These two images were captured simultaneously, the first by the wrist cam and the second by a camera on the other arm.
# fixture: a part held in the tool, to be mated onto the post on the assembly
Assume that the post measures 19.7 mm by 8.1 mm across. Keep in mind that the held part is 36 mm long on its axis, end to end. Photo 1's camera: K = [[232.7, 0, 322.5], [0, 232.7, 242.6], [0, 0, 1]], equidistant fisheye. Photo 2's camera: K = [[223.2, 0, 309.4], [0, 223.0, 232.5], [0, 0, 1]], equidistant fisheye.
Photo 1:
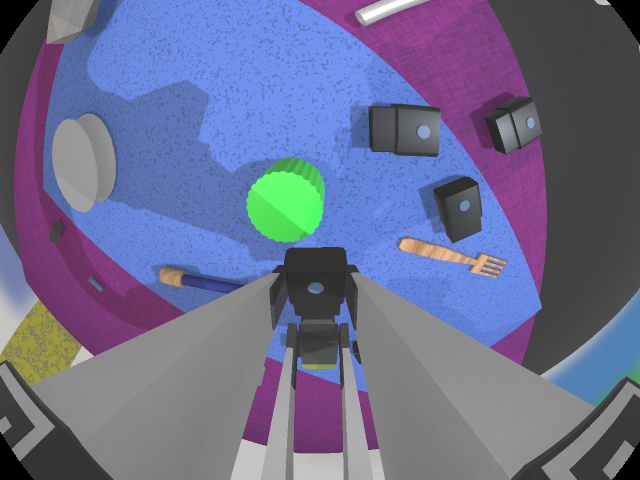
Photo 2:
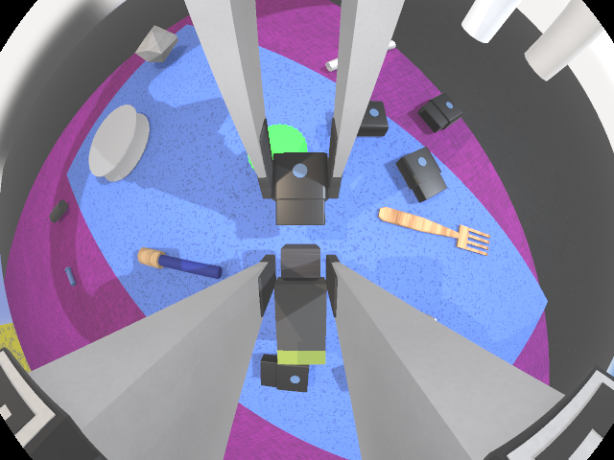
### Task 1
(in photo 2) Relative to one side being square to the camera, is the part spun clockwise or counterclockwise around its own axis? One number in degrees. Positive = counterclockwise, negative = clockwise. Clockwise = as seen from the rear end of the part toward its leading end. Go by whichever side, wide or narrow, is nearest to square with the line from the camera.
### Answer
-2

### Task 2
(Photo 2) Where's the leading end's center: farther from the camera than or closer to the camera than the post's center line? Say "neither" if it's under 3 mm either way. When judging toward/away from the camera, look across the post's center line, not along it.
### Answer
neither

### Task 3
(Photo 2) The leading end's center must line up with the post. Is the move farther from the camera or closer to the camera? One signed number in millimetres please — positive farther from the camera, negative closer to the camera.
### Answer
0

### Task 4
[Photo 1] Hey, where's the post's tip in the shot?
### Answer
[317, 316]

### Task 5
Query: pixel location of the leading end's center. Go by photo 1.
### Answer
[317, 306]

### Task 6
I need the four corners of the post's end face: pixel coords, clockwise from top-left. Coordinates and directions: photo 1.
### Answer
[304, 313], [331, 313], [331, 319], [304, 319]

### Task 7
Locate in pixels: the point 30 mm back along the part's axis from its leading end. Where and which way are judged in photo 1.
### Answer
[315, 268]

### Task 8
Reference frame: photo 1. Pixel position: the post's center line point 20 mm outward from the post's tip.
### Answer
[317, 295]

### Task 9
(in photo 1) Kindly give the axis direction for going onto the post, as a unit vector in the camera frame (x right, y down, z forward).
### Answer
[0.00, 0.78, 0.62]

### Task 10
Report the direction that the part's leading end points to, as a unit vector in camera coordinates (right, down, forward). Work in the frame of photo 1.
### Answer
[0.01, 0.78, 0.62]

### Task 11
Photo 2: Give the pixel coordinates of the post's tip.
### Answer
[300, 244]

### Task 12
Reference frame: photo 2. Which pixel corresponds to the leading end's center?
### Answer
[300, 225]

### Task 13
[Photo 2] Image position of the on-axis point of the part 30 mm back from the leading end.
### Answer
[300, 167]

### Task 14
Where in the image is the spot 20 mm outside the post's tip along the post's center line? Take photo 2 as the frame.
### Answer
[300, 204]

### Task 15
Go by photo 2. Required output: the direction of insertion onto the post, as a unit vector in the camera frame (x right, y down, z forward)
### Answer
[0.00, 1.00, 0.04]

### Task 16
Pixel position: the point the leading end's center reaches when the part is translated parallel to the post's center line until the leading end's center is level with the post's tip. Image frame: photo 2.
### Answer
[300, 244]

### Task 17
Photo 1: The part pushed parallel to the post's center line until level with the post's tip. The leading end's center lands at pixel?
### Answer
[317, 316]
